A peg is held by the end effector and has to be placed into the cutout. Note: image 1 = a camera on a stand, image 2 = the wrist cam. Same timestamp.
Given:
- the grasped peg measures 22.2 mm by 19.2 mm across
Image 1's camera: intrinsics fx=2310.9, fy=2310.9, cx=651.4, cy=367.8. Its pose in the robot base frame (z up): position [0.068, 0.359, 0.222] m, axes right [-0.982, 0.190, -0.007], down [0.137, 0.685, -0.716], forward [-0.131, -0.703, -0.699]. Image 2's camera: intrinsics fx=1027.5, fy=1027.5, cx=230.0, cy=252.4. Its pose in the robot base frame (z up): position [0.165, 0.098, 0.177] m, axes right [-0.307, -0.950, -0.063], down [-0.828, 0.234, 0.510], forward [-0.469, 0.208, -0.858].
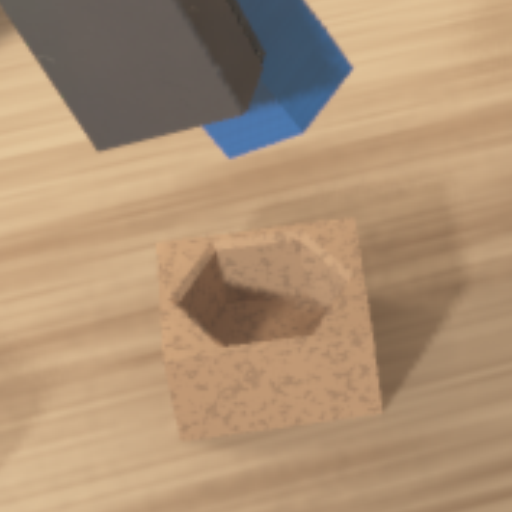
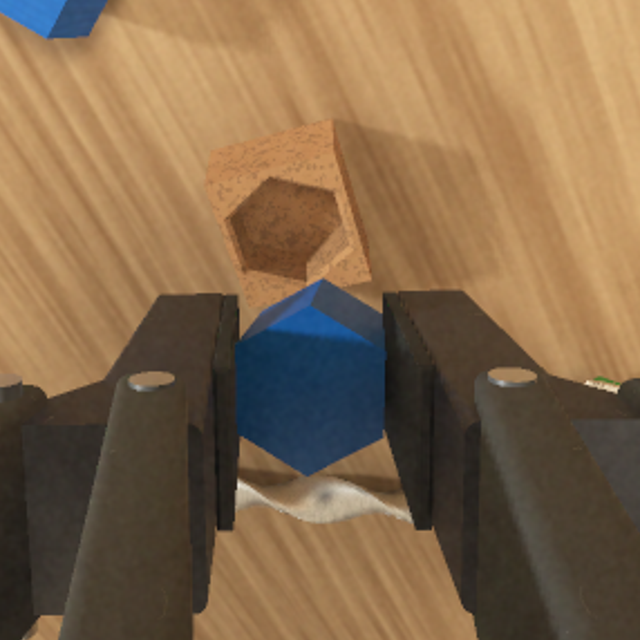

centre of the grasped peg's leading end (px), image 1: (279, 94)
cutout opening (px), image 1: (262, 287)
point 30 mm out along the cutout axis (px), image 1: (232, 108)
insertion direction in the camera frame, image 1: [0.01, 0.72, 0.70]
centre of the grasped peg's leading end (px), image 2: (321, 347)
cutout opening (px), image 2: (289, 234)
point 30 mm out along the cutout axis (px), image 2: (287, 329)
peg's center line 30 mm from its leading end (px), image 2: (309, 386)
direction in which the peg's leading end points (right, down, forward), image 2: [0.14, -0.08, 0.99]
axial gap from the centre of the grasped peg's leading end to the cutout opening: 28 mm
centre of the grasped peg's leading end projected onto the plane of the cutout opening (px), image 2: (319, 256)
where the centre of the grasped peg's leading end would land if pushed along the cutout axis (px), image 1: (304, 261)
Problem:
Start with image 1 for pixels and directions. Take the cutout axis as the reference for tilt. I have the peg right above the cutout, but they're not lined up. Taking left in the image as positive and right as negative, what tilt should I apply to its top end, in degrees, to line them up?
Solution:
-26.0°
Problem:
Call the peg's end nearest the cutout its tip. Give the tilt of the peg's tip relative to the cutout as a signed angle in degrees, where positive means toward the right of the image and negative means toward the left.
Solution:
+26.0°
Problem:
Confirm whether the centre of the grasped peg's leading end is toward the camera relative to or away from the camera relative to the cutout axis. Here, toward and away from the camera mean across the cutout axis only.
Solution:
away
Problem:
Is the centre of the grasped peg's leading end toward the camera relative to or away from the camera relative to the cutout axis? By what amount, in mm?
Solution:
away, 4 mm
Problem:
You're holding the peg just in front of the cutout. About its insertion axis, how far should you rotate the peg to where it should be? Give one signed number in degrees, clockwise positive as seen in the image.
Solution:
-15.9°
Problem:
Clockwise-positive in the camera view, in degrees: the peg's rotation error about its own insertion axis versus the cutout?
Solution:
15.9°
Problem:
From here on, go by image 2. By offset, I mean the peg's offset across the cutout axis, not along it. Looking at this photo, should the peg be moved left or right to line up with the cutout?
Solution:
It should be moved left.
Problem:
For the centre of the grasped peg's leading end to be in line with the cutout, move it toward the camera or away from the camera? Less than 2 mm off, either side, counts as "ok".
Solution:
toward
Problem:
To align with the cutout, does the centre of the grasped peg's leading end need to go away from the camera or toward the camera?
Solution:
toward
